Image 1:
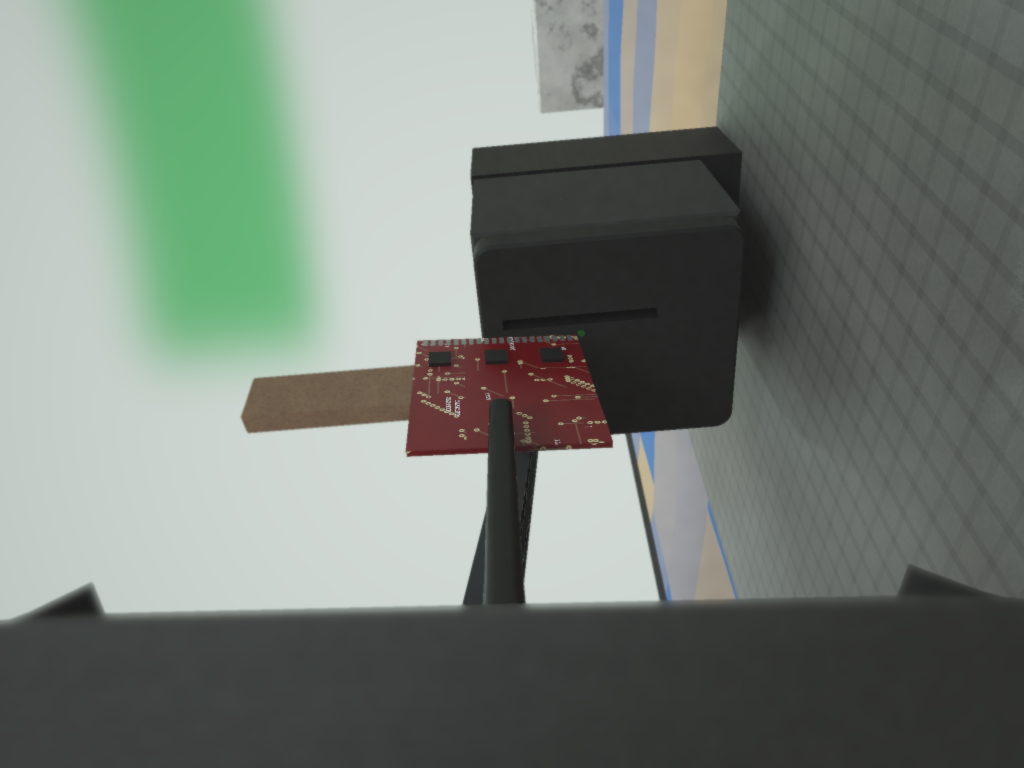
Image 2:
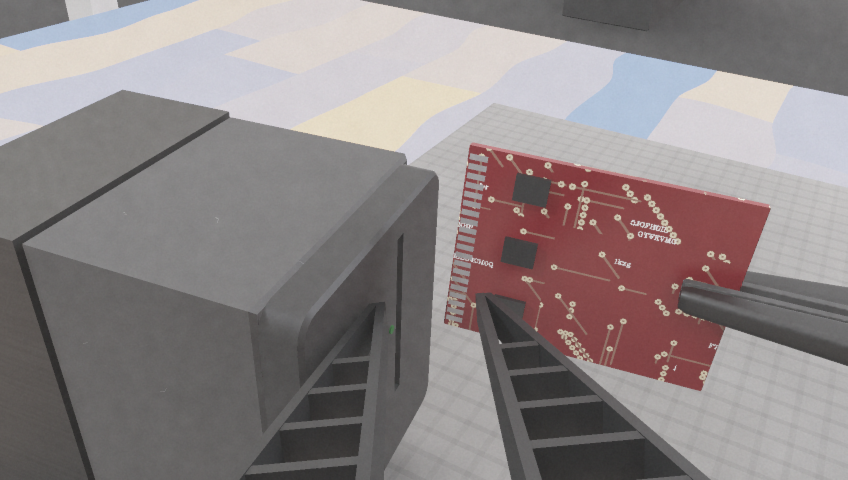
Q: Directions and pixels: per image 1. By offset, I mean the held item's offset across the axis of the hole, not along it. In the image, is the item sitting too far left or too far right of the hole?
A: Left
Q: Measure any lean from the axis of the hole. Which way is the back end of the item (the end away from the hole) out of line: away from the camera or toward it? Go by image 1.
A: Toward it
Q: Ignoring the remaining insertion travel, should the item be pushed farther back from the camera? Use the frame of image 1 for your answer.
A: Yes.
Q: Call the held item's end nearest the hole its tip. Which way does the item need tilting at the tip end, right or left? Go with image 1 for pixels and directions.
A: Right
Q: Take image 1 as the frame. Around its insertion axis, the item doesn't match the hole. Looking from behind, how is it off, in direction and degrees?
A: Clockwise by 4°
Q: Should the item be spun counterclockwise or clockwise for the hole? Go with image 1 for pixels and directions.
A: Counterclockwise
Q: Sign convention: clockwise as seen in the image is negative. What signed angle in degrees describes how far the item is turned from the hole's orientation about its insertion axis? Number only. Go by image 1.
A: -4
